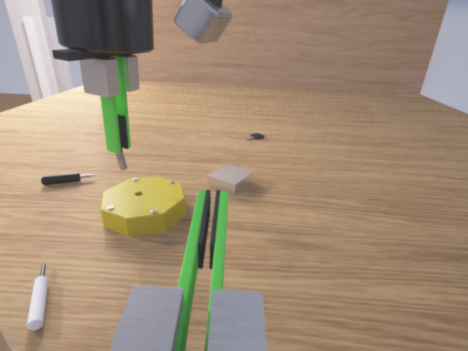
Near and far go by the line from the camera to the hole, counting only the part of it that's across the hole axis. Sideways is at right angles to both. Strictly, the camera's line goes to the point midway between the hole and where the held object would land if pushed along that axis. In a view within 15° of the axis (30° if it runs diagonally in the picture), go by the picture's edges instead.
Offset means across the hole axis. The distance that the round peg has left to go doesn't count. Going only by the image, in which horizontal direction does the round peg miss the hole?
Leftward
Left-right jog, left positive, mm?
-11.1 mm
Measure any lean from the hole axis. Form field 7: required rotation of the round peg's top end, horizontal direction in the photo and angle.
Right, 7°
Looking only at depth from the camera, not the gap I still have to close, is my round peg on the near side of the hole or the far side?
It's on the far side.
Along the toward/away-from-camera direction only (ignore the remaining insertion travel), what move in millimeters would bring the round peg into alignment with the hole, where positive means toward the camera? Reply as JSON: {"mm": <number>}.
{"mm": 7.9}
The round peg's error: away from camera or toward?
Away from the camera.
